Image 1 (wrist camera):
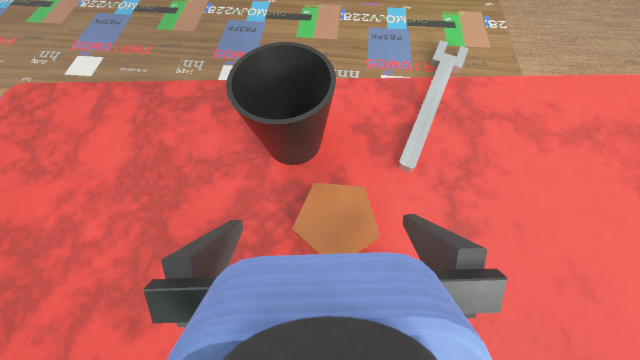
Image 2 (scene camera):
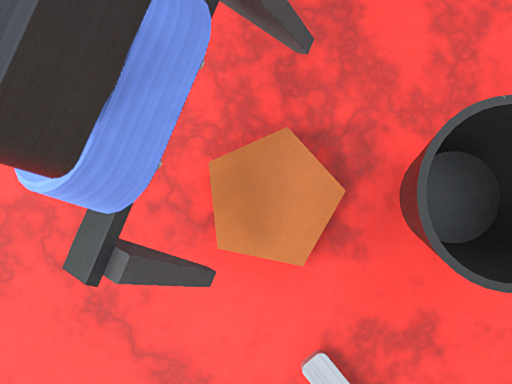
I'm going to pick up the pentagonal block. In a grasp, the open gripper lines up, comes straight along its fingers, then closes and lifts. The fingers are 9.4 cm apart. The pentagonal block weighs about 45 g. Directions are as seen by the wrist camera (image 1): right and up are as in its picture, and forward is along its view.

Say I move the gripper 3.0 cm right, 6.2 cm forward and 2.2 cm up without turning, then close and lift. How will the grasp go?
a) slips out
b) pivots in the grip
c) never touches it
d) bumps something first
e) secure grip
a

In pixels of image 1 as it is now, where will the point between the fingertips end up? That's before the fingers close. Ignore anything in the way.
(357, 183)

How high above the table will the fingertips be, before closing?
0.8 cm

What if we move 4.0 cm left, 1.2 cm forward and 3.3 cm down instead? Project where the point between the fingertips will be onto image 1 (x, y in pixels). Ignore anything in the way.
(260, 271)
